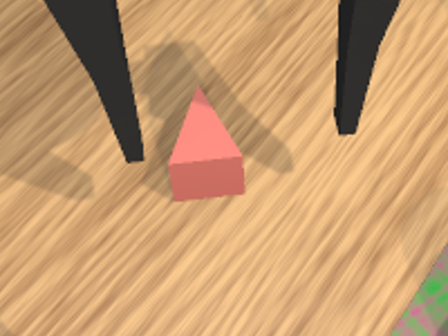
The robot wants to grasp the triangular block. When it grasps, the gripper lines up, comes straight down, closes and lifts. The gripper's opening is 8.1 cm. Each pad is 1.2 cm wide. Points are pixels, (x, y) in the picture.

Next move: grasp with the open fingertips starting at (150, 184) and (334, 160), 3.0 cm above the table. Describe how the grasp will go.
The fingers miss it, and close on air.
